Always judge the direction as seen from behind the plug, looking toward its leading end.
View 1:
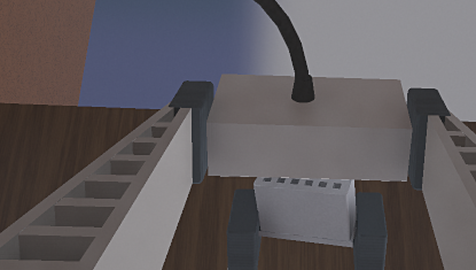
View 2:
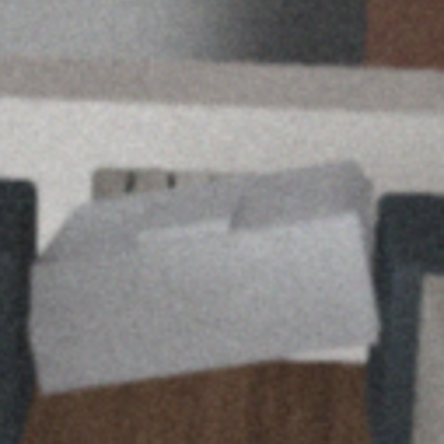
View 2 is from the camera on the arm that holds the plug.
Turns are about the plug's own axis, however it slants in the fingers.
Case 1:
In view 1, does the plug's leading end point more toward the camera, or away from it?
toward
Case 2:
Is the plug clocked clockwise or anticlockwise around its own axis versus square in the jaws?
anticlockwise
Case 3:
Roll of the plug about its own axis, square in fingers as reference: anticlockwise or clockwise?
anticlockwise
